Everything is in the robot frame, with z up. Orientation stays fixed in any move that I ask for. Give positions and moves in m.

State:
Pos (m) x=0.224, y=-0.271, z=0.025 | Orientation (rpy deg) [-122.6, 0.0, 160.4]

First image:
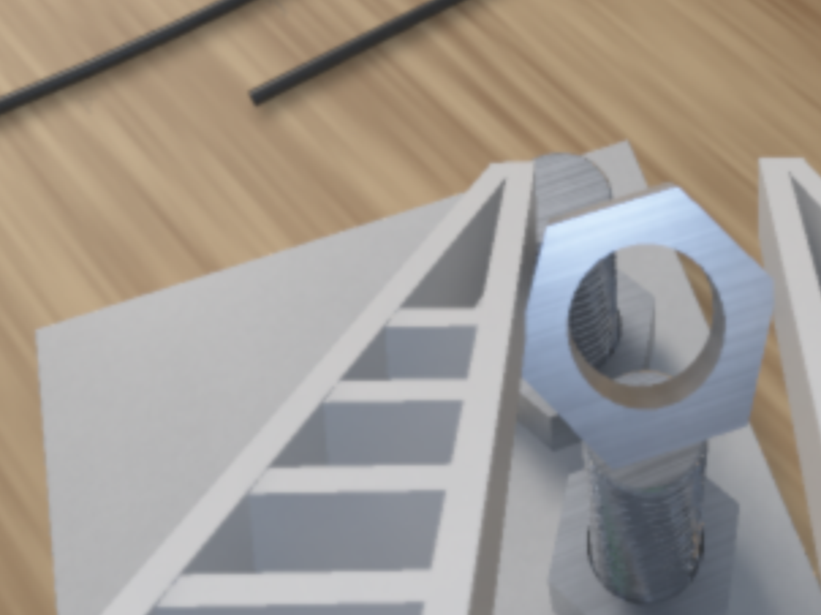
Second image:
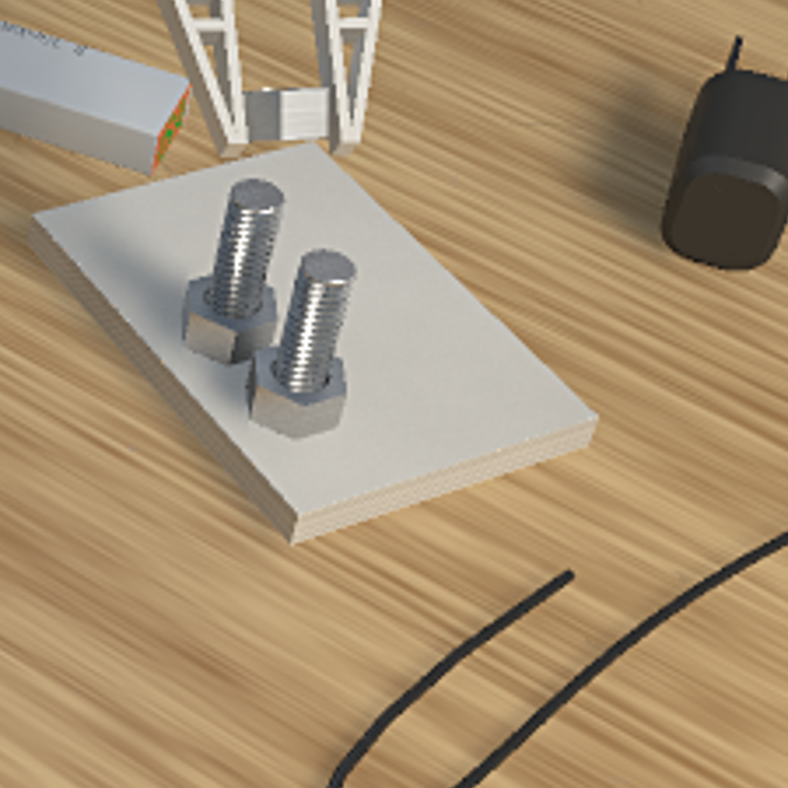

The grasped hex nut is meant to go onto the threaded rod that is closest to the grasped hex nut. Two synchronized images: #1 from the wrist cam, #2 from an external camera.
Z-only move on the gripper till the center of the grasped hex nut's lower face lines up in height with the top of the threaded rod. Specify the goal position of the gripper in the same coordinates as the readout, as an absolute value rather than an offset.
x=0.224, y=-0.271, z=0.011

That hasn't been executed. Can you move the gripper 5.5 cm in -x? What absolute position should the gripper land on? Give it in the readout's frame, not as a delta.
x=0.169, y=-0.271, z=0.025
